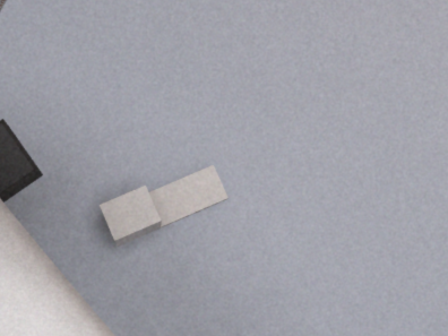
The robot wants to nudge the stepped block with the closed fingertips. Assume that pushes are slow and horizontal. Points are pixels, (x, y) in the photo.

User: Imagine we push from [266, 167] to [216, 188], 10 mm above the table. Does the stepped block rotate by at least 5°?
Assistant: No
